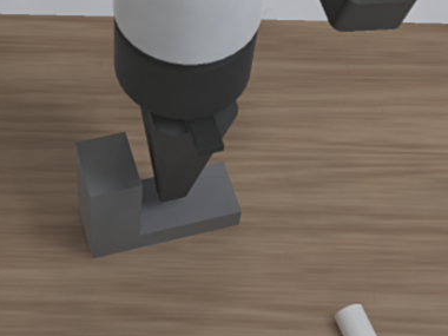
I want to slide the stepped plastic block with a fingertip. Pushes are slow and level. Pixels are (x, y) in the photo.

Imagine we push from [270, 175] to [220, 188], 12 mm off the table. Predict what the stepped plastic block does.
It slides along with almost no turn.
